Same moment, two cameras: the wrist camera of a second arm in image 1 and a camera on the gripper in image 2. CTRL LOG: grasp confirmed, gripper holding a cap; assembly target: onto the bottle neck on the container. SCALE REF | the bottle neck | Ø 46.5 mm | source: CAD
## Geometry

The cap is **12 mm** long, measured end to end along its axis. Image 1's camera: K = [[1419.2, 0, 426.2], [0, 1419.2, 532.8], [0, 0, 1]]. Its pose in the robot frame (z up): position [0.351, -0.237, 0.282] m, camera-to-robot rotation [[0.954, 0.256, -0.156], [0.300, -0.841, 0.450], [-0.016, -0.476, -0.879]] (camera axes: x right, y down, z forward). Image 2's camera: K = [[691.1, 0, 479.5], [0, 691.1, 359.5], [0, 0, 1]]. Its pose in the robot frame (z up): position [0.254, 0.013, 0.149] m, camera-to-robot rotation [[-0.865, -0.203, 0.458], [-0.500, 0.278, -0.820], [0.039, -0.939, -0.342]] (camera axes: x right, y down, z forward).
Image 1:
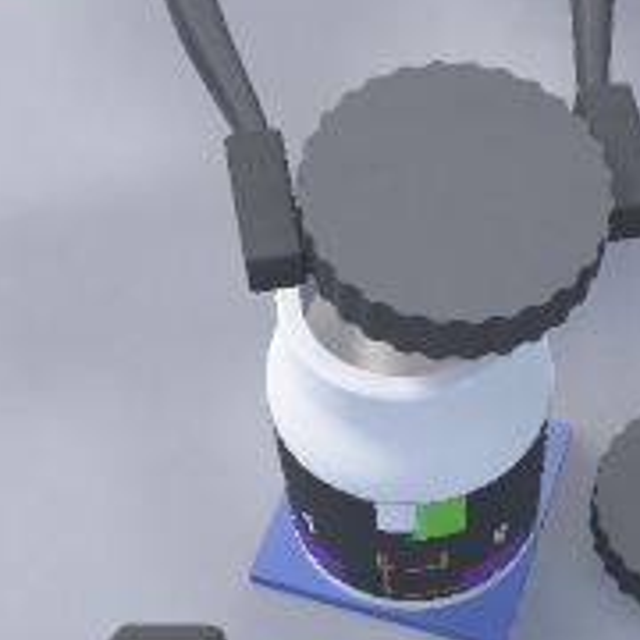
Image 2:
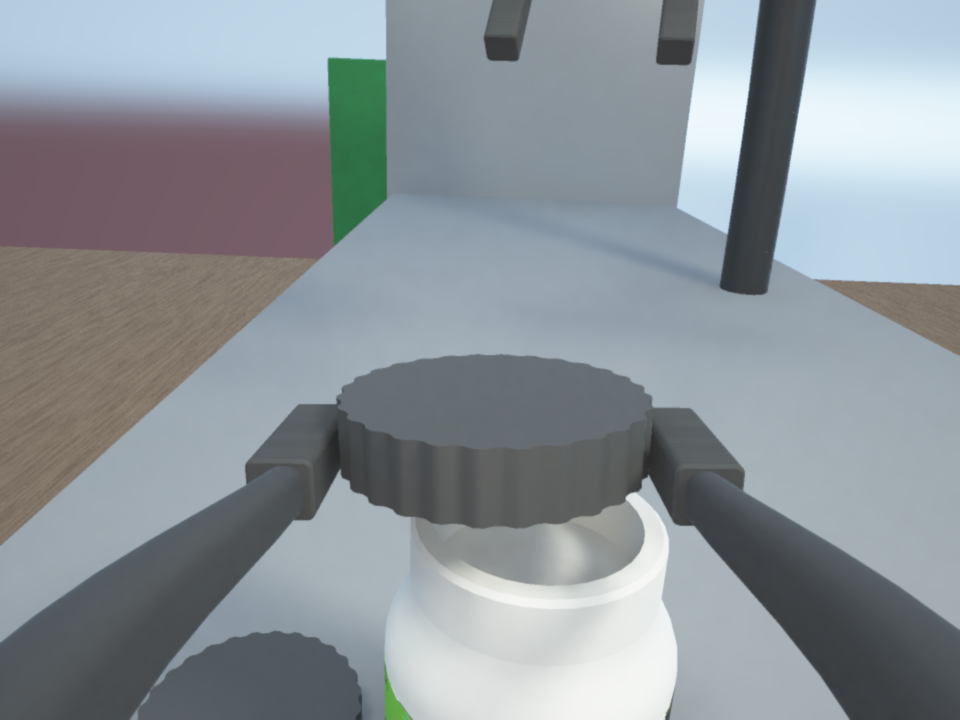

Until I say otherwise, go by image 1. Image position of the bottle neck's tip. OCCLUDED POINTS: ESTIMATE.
[405, 289]

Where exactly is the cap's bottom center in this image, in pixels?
[451, 228]

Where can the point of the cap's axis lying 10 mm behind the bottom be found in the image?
[455, 192]

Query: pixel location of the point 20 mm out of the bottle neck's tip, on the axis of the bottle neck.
[401, 213]

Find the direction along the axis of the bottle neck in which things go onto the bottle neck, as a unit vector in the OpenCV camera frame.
[0.02, 0.48, 0.88]

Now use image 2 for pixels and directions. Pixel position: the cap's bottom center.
[493, 455]

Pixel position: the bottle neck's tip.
[538, 517]

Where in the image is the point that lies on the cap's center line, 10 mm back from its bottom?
[494, 400]

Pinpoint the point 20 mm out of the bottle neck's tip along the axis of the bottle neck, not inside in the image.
[546, 417]

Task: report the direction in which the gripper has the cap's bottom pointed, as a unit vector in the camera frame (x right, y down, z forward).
[0.00, 0.97, 0.25]

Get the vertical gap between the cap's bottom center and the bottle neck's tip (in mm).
12.9

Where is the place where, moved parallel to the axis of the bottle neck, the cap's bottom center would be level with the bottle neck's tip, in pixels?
[490, 519]

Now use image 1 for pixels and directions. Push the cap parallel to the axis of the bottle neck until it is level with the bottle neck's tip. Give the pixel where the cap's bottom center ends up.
[451, 276]

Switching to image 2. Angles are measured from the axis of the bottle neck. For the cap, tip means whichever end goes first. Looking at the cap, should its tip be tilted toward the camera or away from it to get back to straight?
away

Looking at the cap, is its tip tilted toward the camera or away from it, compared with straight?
toward

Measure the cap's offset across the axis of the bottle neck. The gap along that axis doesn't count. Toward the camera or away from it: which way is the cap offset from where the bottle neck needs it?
Toward

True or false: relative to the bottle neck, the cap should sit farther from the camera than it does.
True
